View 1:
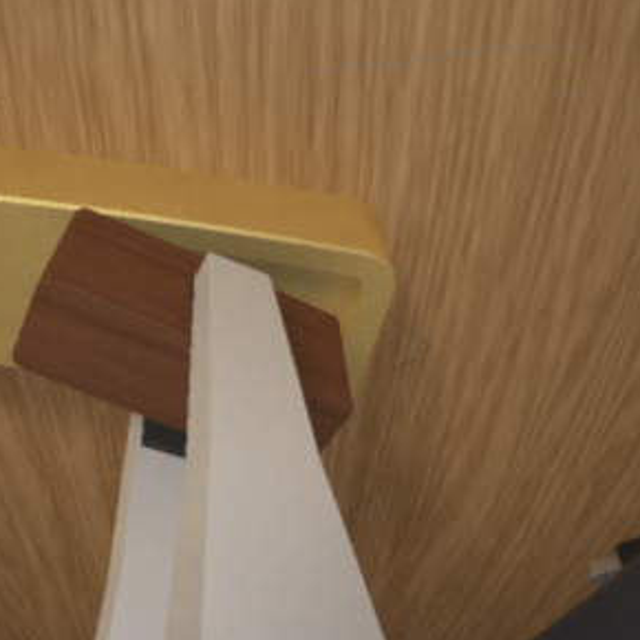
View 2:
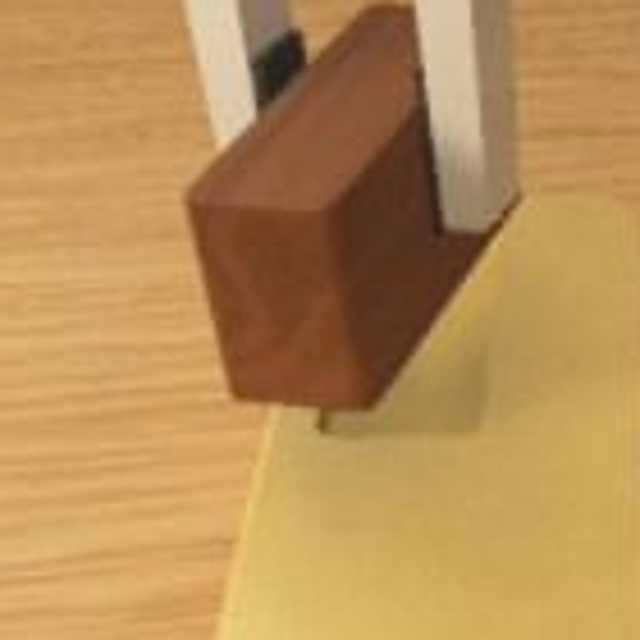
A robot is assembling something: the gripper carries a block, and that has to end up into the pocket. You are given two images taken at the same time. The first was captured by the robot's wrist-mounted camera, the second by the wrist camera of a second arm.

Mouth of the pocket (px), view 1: [218, 295]
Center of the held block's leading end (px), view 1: [194, 300]
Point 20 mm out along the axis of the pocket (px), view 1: [211, 361]
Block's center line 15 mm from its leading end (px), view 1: [188, 346]
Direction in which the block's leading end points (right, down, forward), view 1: [0.07, -0.59, 0.81]
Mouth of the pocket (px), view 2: [415, 317]
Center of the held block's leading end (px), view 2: [386, 290]
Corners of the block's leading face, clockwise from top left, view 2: [397, 185], [527, 193], [373, 415], [223, 402]
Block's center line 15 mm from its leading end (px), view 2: [366, 180]
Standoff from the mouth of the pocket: 6.6 mm
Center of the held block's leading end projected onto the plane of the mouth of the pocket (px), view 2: [390, 335]
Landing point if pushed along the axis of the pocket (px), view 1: [197, 280]

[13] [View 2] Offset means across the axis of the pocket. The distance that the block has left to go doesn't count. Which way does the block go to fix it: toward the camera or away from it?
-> Away from the camera, 4.2 mm.

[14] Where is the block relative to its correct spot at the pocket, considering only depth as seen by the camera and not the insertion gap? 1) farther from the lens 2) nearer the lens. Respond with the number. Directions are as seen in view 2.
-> 2

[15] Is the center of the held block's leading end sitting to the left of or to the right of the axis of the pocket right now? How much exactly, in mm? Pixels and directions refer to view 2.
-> Left, 3.4 mm

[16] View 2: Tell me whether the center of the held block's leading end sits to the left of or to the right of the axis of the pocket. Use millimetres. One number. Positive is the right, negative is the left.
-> -3.4

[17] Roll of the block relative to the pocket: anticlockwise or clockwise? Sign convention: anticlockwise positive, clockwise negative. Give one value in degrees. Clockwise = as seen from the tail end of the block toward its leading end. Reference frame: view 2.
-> -17

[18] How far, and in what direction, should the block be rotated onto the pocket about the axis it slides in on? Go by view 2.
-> 17 degrees counterclockwise

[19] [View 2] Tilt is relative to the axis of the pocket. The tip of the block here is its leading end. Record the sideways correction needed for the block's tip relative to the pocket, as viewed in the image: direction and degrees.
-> Left, 5°

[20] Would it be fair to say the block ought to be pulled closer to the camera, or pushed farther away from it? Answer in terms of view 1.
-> pushed
